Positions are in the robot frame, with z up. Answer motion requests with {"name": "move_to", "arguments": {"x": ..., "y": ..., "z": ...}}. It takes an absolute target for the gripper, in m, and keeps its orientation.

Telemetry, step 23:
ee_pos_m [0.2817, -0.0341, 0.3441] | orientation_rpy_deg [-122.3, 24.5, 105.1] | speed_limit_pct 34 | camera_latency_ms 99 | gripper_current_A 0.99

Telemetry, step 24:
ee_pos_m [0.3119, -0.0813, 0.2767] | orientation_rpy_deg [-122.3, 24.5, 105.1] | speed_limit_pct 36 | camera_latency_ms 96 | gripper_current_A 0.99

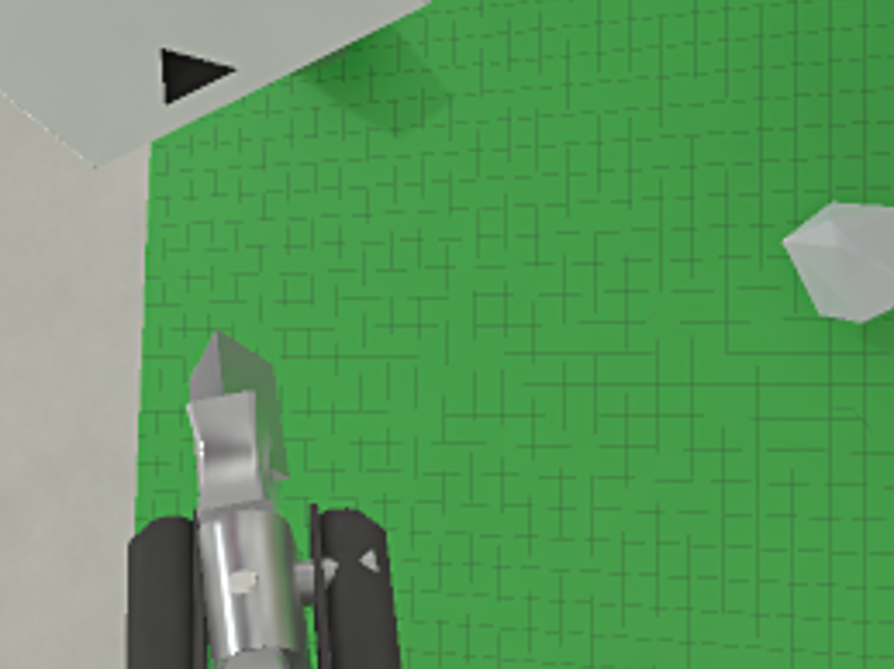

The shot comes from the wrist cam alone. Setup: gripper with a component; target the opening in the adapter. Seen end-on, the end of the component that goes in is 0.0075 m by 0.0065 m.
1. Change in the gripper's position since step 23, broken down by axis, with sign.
[0.0302, -0.0472, -0.0674]

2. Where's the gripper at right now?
[0.3119, -0.0813, 0.2767]
